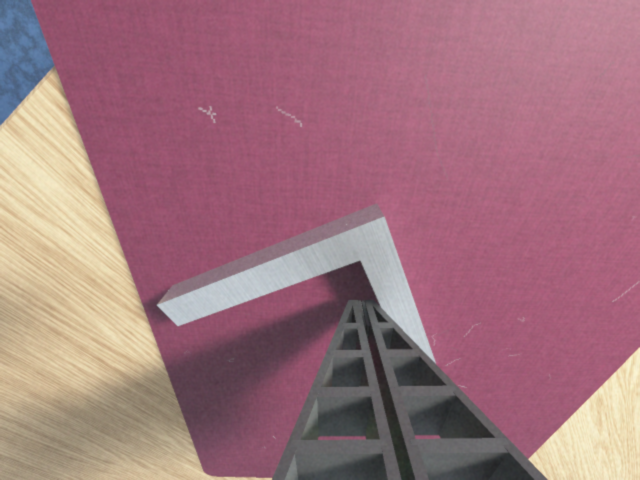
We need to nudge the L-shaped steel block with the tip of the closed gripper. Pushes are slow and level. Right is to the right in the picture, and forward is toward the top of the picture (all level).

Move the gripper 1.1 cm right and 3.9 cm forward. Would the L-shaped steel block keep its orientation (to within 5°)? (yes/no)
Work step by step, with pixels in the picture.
The push goes from (360, 307) to (392, 240).
In the picture, it goes mostly up.
The center of mass is at (340, 296).
The push's line passes right of the center of mass.
Pushing up, right of the center of mass, turns it counterclockwise.
Answer: no

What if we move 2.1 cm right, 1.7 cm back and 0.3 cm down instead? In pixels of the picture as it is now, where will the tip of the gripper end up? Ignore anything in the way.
(395, 326)
